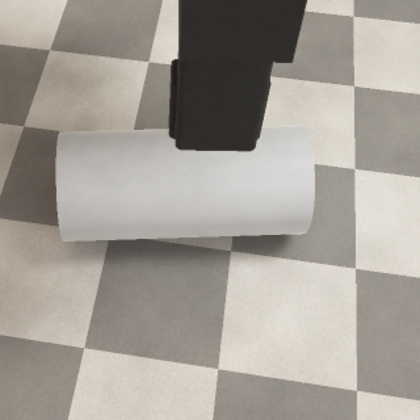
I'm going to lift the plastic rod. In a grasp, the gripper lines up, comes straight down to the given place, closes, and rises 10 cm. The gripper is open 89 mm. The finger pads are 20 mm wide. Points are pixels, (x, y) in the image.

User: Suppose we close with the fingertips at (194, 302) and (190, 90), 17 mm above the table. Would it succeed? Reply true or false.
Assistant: true
